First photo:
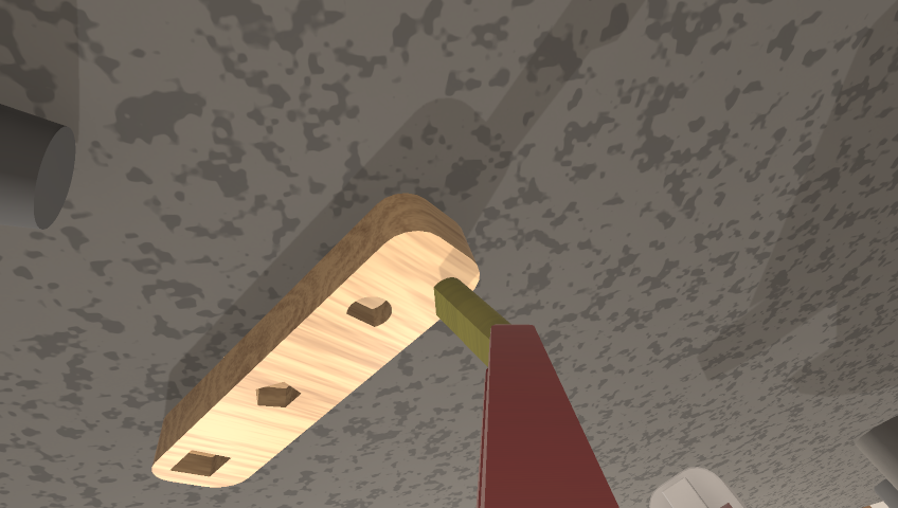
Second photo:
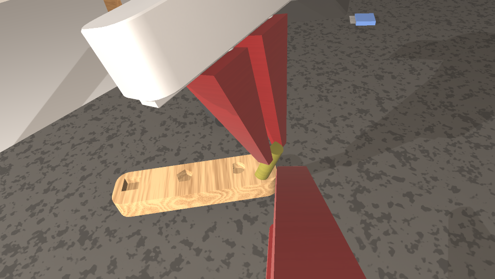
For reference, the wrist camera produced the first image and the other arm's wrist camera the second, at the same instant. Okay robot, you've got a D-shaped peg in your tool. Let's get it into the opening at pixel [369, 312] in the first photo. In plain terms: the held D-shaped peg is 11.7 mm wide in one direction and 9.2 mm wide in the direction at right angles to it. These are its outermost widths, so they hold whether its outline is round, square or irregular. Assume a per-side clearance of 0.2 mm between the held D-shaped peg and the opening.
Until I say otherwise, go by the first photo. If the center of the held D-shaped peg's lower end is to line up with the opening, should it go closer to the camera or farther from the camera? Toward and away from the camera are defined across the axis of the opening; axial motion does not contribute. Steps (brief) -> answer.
The first photo: tip at [445, 296], opening at [369, 312]
The second photo: tip at [261, 173], opening at [237, 167]
Let g be the gap along the axis, d the offset away from the first photo's camera, and s the offset to the right in the first photo
s ≈ 20.8 mm
In the first photo it looks -1.0 mm out along the axis: 0.73 g + 0.68 d - 0.08 s = -1.0
In the second photo it looks -7.3 mm out along the axis: 0.67 g - 0.57 d - 0.47 s = -7.3
Solving: g = 2.4 mm, d = -1.6 mm
=> farther

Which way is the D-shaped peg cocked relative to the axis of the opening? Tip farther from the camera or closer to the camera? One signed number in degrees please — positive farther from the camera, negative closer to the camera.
5

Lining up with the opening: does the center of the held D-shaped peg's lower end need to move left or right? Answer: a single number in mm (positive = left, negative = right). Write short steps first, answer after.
Tip at [445, 296], opening at [369, 312]
Gap along the axis ≈ 2.3 mm
Pushed straight in, it lands at [443, 290]
Its miss has a component of 77.2 px right
Scale that way ≈ 3.72 px/mm
Offset = 77.2 / 3.72 = 20.8 mm
=> 20.8

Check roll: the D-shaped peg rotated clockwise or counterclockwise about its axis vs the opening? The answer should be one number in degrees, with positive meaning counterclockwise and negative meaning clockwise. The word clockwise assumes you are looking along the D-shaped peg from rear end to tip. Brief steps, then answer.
Across its tip, its midline runs from [430, 303] to [459, 289]
Matched to the opening, that would run from [435, 310] to [455, 282]
So it's rolled about 43° clockwise
=> -43

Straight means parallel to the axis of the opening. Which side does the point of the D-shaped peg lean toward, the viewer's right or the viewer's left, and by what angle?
The viewer's left, 21°
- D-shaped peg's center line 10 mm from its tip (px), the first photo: [467, 316]
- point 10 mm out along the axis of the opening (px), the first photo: [373, 341]
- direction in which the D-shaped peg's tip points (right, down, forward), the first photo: [-0.55, -0.45, 0.70]
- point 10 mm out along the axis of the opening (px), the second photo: [236, 159]
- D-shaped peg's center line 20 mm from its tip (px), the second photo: [269, 157]
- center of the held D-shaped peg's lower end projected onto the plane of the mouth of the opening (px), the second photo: [261, 175]

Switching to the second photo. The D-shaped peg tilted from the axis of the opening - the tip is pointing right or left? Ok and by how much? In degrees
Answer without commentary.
20 degrees left

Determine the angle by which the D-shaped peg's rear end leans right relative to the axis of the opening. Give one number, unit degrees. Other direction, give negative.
20
